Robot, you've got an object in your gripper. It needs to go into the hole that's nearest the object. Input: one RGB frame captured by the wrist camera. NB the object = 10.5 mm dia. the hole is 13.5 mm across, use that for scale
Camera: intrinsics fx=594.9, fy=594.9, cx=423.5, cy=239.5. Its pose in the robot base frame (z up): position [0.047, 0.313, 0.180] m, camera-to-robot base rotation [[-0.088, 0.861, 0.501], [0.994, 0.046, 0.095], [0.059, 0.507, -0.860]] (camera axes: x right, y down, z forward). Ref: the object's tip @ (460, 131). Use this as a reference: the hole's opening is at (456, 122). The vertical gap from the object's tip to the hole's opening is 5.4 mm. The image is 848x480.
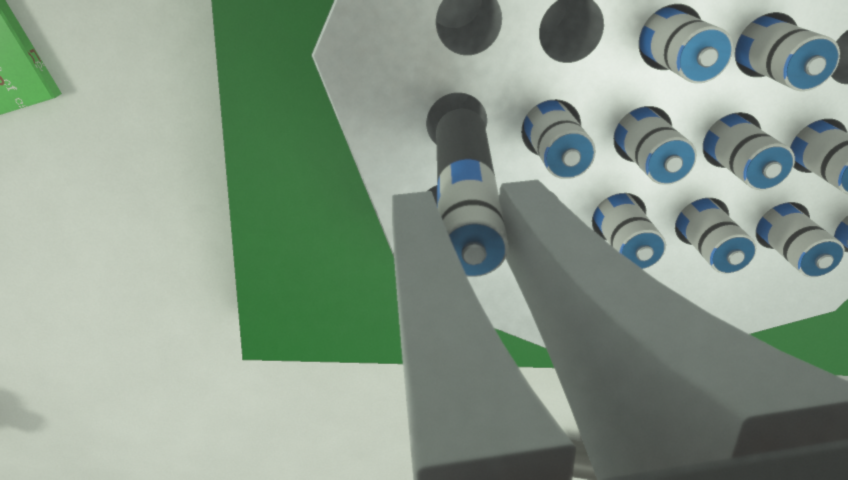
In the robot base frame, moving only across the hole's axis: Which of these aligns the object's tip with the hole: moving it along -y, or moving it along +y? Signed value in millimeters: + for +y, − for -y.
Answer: 0

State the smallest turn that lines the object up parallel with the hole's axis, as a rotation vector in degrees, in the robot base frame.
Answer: [-4, -4, 0]

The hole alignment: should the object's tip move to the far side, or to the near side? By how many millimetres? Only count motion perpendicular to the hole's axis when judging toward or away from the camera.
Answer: 0 mm

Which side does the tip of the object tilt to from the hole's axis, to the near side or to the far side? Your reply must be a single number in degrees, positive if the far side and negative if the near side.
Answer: -2.0

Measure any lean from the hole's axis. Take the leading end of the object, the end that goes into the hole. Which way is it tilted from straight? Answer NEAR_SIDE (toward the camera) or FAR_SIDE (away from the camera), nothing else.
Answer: NEAR_SIDE

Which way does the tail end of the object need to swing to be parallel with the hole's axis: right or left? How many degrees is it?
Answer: 4.7° right

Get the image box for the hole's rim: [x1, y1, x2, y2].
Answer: [426, 92, 487, 151]

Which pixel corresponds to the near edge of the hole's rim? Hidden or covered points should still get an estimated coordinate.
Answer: (447, 94)

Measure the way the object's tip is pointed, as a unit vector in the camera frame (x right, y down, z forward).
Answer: [0.01, -0.56, 0.83]

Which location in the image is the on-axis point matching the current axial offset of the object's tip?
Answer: (459, 131)

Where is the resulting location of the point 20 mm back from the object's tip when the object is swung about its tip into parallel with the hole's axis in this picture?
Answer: (473, 169)

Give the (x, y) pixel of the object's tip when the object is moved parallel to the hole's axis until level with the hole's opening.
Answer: (458, 122)
